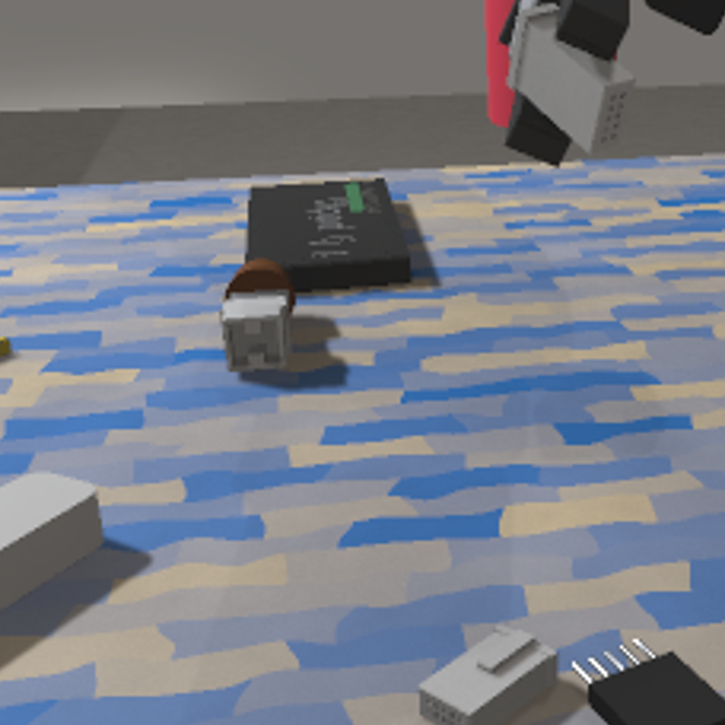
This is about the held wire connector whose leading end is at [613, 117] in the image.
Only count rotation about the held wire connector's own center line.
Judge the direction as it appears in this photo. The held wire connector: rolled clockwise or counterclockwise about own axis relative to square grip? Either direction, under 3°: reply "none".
Counterclockwise
